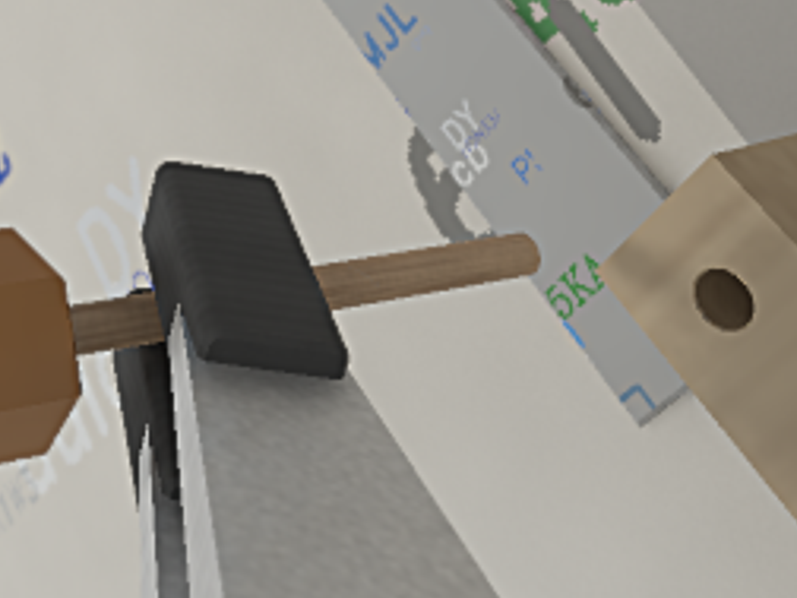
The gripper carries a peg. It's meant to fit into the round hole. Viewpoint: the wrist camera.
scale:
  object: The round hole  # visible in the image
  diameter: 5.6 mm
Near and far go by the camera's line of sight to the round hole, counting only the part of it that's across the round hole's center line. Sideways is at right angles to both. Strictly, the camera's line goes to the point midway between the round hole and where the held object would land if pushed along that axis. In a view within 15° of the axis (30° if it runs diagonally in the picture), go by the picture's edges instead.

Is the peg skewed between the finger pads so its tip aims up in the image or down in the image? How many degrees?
3° up
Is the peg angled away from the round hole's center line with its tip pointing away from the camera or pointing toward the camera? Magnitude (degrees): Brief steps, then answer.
If it were straight, the peg would be seen about 41° from end-on
It's seen about 46° from end-on
Its back end leans 46 - 41 = 5° away from the camera, so its tip points toward the camera
Answer: 5° toward
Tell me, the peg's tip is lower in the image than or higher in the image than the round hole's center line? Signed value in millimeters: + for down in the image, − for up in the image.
-8.9
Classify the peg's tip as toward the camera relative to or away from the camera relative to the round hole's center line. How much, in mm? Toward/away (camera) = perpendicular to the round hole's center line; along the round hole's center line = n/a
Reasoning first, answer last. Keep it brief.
Tip at [524, 254], round hole at [722, 299]
Gap along the axis ≈ 9.8 mm
Pushed straight in, it lands at [587, 236]
Its miss has a component of 97.4 px away from the camera
Scale that way ≈ 8.7 px/mm
Offset = 97.4 / 8.7 = 11.2 mm
Answer: 11.2 mm away
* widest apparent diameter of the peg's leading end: 45 px
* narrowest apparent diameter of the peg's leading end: 30 px
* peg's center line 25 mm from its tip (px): [317, 289]
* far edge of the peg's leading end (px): [509, 259]
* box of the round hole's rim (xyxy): [694, 268, 752, 330]
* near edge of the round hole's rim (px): [748, 292]
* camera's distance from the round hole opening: 15.2 cm
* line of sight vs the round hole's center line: 36°
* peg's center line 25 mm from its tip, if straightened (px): [337, 305]
